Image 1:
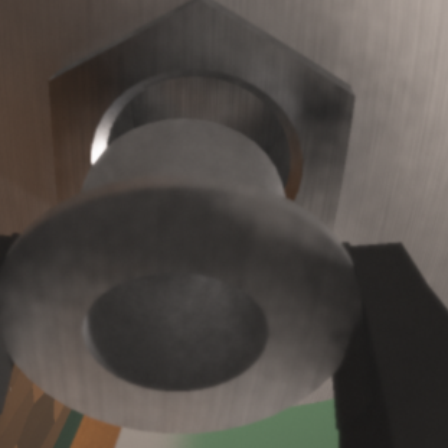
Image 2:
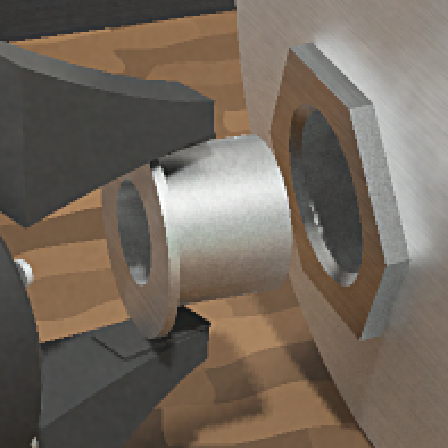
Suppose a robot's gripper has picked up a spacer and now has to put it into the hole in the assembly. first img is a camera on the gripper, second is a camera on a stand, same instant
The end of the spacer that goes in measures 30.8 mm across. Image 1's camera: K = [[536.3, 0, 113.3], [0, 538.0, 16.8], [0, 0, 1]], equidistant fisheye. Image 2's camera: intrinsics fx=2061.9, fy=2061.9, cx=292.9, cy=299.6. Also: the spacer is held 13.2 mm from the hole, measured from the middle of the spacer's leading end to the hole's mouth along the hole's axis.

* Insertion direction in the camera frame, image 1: [0.24, -0.24, 0.94]
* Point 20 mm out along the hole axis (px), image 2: x=230, y=218
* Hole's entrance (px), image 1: x=195, y=170
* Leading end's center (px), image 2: x=261, y=212
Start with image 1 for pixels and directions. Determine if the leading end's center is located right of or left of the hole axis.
Left
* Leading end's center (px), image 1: x=182, y=209
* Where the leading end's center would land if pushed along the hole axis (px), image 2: x=323, y=197
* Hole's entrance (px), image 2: x=324, y=194
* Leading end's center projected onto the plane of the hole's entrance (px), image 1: x=191, y=167
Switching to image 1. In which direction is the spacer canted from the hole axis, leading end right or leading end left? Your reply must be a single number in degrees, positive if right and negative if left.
-6
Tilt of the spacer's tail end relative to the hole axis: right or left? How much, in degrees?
6° right
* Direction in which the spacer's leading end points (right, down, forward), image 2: [0.92, -0.16, 0.35]
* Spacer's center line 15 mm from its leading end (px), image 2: x=190, y=223
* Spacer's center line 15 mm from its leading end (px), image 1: x=179, y=274
